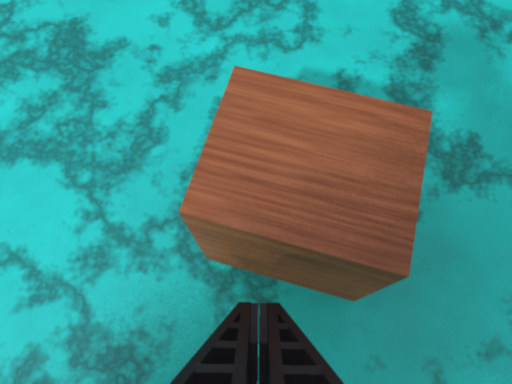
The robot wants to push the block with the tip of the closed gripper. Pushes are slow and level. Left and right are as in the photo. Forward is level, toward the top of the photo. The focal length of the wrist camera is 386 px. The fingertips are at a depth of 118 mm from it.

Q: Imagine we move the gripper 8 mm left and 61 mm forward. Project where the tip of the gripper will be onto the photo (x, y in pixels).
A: [235, 148]

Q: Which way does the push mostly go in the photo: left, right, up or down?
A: up

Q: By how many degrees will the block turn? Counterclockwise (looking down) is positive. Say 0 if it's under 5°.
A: -41

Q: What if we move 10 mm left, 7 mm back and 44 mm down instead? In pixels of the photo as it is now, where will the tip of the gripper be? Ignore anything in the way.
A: [234, 349]

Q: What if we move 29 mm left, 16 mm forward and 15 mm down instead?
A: [176, 282]
